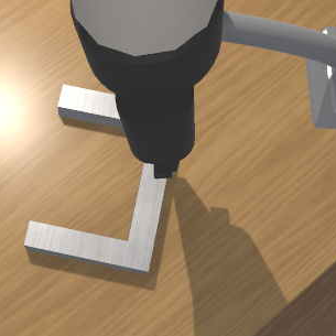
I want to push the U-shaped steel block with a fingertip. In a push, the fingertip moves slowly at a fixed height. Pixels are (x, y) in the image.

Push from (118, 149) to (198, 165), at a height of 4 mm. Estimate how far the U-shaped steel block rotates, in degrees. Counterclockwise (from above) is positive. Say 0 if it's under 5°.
-22
